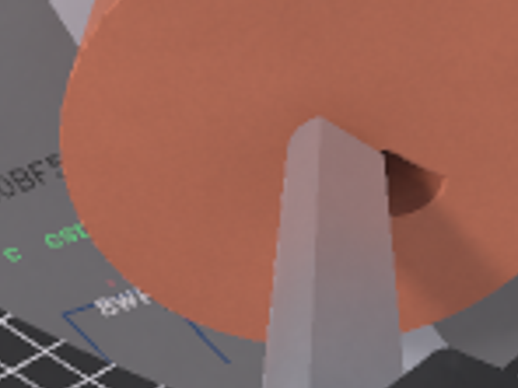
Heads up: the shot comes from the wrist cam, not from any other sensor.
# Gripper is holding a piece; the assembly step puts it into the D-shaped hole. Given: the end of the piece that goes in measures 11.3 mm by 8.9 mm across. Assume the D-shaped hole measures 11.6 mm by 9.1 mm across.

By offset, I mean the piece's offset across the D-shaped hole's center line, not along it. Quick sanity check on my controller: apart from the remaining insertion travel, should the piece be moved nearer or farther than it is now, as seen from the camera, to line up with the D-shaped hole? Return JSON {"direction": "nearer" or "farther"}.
{"direction": "farther"}
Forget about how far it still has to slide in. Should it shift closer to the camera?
No
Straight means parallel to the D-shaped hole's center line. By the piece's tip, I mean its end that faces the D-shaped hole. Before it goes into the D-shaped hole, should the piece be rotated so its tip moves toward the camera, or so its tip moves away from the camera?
It should be rotated so its tip moves toward the camera.
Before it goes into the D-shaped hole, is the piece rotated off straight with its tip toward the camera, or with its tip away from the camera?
It's rotated with its tip away from the camera.
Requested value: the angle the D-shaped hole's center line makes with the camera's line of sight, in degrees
39°
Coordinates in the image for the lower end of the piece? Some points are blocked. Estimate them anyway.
(335, 153)
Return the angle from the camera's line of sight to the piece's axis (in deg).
33°
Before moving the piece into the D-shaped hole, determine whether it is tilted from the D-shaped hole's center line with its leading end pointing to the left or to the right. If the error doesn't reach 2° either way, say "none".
right
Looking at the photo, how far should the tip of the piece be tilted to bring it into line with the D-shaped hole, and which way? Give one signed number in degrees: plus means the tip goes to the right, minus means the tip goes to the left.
-8°
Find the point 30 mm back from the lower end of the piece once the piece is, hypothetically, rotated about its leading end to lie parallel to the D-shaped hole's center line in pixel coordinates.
(384, 329)
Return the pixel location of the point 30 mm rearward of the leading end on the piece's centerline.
(334, 327)
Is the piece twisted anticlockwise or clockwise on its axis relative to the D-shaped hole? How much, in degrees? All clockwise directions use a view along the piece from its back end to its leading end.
0°
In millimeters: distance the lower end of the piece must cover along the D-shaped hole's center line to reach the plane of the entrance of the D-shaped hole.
2 mm
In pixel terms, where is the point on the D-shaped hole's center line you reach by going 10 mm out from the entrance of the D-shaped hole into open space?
(417, 232)
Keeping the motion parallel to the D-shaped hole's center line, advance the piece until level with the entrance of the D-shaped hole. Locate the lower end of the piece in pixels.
(332, 143)
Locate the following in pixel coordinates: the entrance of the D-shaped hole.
(399, 184)
